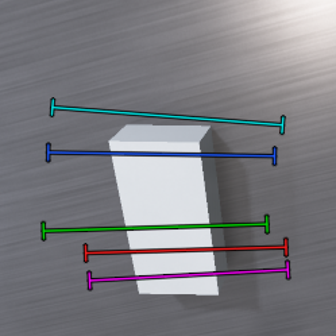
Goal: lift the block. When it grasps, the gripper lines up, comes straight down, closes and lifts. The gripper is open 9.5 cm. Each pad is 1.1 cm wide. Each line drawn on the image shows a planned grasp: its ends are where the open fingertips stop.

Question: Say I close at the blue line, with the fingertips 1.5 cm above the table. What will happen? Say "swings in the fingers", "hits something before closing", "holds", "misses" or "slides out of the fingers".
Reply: holds
